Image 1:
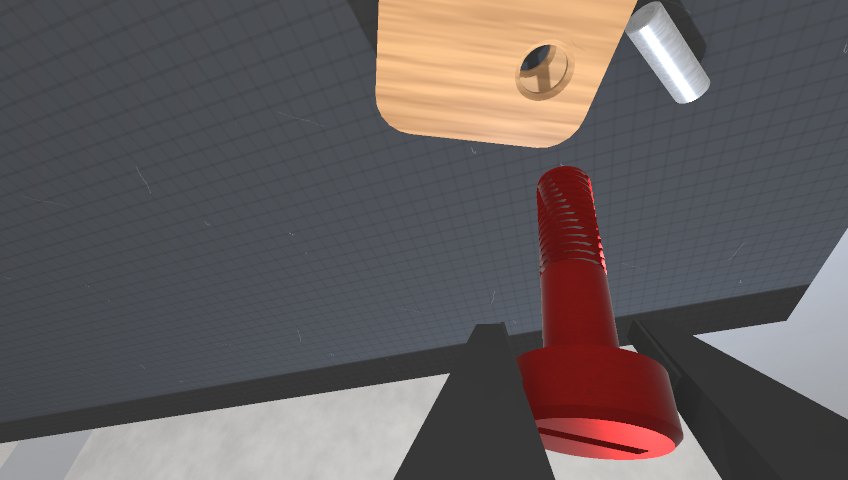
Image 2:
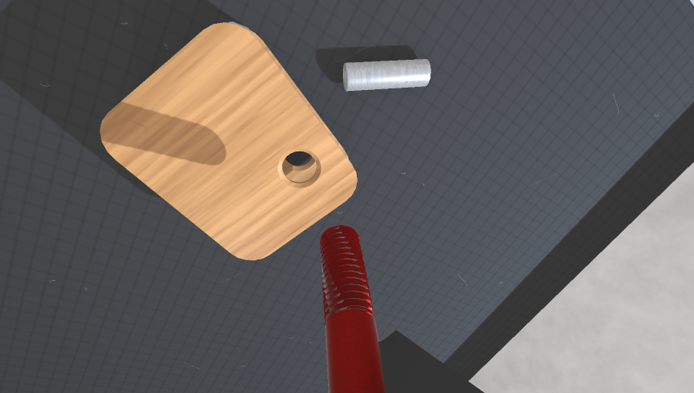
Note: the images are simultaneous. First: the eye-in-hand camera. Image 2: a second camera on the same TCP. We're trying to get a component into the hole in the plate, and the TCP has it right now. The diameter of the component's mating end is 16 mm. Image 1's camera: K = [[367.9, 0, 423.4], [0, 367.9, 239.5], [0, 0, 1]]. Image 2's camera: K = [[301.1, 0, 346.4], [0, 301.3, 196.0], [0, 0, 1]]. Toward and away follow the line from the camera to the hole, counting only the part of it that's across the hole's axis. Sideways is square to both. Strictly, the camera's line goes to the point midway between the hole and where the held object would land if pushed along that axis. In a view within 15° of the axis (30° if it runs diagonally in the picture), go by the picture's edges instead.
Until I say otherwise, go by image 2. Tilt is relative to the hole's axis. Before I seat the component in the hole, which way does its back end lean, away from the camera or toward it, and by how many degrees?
Away from the camera, by 11.4 degrees.
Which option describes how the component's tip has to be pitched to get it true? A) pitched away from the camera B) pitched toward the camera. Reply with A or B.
A
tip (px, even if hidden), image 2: [339, 238]
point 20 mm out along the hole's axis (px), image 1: [560, 94]
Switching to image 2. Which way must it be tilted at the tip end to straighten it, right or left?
left
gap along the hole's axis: 40.5 mm
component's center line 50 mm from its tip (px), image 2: [356, 373]
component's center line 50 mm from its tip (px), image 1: [578, 331]
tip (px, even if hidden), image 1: [562, 184]
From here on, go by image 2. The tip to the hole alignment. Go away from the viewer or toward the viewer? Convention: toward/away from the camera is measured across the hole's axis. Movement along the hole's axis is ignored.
toward
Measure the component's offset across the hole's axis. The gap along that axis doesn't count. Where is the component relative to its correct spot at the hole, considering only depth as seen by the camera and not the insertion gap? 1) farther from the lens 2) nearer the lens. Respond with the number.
1
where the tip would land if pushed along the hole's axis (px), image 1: [533, 124]
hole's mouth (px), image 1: [544, 71]
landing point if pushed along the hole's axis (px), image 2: [327, 193]
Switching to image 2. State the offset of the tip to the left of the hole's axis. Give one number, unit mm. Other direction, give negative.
-11.5
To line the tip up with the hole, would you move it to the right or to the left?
left
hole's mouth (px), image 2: [299, 168]
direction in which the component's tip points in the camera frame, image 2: [-0.11, -0.62, 0.77]
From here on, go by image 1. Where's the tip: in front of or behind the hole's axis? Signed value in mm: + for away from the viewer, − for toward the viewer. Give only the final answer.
15.7
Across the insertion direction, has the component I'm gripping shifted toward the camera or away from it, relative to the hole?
It has shifted away from the camera.
